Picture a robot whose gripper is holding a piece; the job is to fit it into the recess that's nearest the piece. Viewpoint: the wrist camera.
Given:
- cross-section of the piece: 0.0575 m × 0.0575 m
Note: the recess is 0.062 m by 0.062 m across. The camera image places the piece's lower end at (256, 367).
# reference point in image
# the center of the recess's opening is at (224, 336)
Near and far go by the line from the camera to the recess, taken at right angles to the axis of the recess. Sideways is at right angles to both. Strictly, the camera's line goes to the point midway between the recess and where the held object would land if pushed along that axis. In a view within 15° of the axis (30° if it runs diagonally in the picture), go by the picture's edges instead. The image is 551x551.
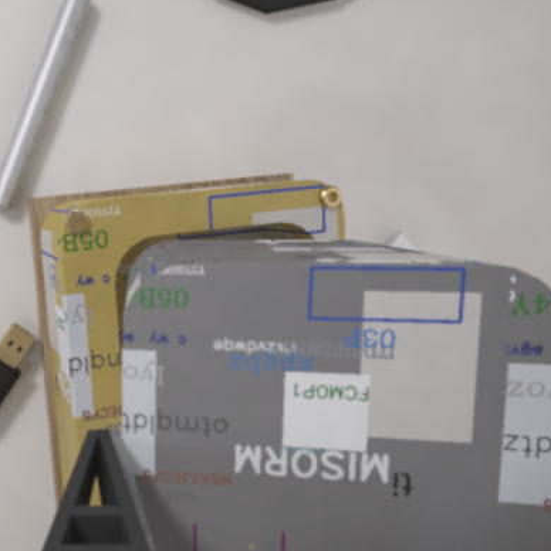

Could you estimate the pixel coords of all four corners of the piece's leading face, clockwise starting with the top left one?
(127, 239), (404, 239), (390, 500), (125, 479)
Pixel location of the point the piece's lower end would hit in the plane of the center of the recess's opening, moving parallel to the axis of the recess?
(189, 332)
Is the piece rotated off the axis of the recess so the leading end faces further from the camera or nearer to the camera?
Further
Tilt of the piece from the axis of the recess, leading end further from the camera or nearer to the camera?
Further
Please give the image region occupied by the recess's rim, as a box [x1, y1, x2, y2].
[111, 217, 327, 454]
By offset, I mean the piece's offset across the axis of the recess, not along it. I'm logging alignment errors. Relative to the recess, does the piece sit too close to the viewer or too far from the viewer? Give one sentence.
It sits too close to the viewer.
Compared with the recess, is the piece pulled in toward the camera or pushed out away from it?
Pulled in
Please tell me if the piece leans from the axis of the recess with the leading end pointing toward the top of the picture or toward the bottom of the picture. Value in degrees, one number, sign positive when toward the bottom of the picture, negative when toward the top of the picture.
-8
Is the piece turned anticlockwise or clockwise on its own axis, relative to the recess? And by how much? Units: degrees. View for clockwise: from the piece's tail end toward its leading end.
5 deg clockwise
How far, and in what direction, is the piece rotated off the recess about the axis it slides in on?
5 degrees clockwise
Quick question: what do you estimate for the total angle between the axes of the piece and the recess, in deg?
19
